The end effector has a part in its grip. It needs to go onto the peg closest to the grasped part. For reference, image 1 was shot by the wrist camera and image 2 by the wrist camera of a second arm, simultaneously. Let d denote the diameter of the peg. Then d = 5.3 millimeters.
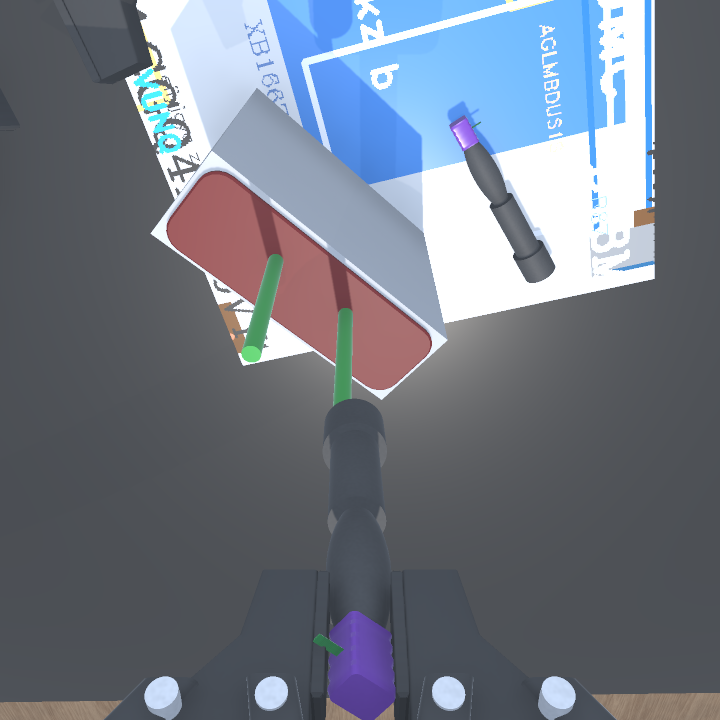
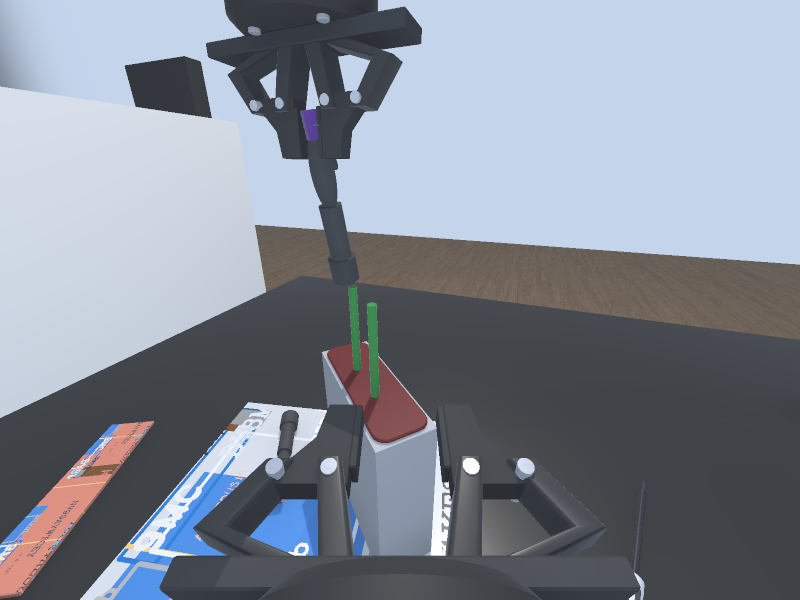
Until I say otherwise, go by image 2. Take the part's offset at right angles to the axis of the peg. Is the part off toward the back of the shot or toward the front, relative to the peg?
Toward the back

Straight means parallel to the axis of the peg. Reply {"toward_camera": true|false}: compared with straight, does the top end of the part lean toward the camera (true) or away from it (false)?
{"toward_camera": true}

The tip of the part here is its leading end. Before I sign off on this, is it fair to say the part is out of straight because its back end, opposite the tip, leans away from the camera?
No

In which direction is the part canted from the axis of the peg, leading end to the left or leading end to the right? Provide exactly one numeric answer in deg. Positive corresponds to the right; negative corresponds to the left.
7

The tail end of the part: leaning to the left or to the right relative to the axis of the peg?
left

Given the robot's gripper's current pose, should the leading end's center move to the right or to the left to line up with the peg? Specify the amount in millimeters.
right, 3.3 mm

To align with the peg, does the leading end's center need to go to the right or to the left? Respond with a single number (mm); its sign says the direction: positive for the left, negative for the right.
-3.3
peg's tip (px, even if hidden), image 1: (341, 416)
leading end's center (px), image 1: (353, 425)
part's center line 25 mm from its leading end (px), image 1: (355, 471)
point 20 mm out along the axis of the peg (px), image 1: (339, 464)
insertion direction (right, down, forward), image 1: [0.00, -0.54, 0.84]
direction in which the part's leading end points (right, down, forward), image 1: [-0.02, -0.35, 0.94]
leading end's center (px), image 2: (346, 278)
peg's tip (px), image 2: (352, 286)
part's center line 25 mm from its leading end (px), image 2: (338, 240)
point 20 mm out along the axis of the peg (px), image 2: (350, 254)
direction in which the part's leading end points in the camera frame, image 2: [0.10, 0.83, 0.55]
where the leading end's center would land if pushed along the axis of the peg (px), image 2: (346, 286)
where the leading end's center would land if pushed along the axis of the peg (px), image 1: (354, 414)

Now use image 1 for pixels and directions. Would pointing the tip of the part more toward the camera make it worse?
No

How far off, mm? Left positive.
-3.5 mm

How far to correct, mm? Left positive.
3.5 mm
